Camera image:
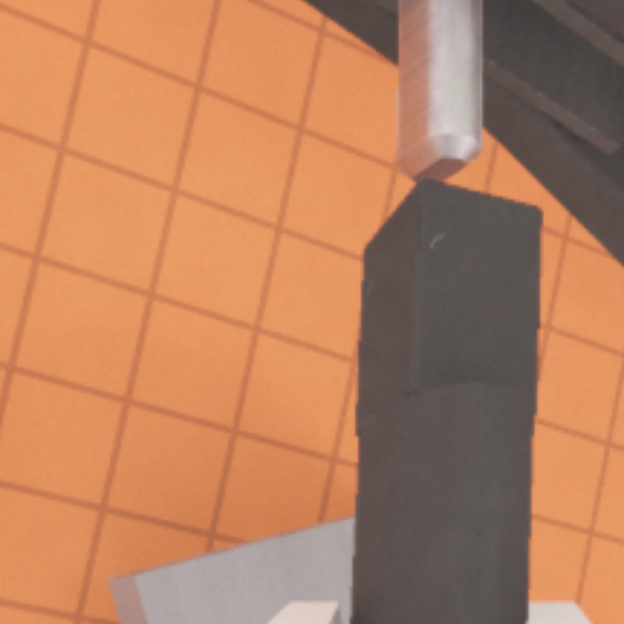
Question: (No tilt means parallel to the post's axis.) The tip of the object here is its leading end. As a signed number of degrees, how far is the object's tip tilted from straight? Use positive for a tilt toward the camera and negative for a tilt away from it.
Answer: -2°

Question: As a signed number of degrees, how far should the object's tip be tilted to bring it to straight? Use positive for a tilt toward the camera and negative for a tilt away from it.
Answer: +2°

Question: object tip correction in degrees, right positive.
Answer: -2

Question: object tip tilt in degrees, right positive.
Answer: 2

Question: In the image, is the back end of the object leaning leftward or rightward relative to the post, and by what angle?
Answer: Leftward, 2°

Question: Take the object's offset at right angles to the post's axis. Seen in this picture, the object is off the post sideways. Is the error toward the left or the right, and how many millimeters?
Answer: Toward the right, 1 mm

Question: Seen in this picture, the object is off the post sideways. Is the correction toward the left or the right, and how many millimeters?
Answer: Toward the left, 1 mm

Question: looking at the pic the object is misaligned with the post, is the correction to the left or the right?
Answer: to the left

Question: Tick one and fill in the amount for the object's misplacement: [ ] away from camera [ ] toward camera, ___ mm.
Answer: Away from camera, 2 mm

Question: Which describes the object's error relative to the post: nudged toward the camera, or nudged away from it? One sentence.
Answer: It's nudged away from the camera.

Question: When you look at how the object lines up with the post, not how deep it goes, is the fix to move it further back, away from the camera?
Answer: No

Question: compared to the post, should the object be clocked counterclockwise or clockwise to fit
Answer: clockwise

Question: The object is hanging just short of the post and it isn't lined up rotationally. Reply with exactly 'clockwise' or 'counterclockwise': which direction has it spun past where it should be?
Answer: counterclockwise

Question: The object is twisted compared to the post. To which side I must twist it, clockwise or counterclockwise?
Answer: Clockwise
